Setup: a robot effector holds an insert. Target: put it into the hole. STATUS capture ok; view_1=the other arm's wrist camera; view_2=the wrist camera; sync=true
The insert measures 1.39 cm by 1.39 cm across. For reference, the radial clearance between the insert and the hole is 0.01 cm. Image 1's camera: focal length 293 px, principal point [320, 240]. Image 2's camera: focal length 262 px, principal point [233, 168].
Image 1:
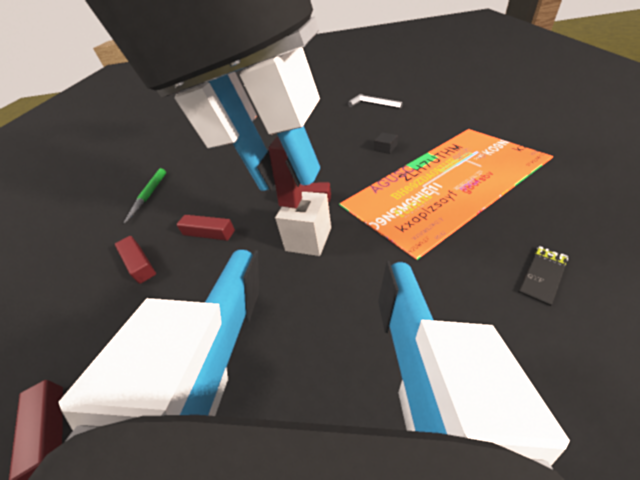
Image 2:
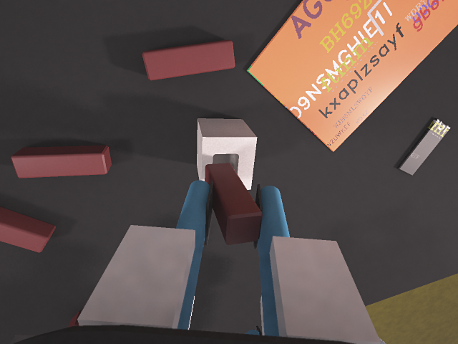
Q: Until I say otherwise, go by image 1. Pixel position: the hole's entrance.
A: [299, 205]
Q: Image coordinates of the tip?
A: [290, 202]
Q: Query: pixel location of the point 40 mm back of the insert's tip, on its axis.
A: [283, 151]
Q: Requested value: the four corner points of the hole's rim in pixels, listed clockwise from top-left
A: [294, 198], [311, 200], [305, 212], [287, 210]
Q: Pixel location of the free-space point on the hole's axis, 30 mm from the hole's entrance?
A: [291, 170]
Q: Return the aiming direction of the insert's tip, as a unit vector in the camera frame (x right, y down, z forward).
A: [0.04, 0.69, 0.72]
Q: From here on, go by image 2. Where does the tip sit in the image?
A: [217, 174]
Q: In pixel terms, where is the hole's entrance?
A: [225, 165]
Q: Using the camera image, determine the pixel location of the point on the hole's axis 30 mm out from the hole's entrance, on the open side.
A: [236, 195]
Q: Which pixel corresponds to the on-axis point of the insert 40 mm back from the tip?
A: [239, 220]
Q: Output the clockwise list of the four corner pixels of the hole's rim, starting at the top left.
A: [213, 153], [239, 153], [237, 177], [212, 177]
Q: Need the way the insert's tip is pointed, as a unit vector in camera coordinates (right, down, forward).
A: [-0.27, -0.43, 0.86]
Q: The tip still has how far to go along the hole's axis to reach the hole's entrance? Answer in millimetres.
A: 4.7 mm
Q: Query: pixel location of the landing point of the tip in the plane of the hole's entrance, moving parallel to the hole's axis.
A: [216, 170]
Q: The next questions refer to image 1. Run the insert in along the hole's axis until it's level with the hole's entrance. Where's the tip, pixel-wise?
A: [292, 207]
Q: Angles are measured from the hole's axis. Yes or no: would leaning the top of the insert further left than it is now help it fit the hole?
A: yes
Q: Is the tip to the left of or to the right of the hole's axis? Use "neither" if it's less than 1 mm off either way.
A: Left
